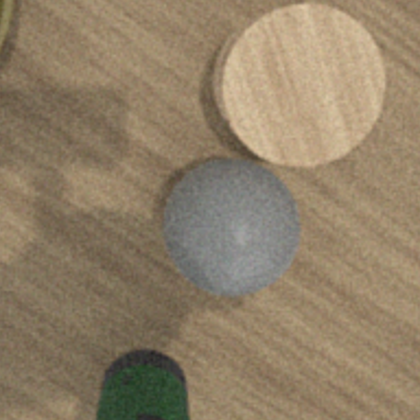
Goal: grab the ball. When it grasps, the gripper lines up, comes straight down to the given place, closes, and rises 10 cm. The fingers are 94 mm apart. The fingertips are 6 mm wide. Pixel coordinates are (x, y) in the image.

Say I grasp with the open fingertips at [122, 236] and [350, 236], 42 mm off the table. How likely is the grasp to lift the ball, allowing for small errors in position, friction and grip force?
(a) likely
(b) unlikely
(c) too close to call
c
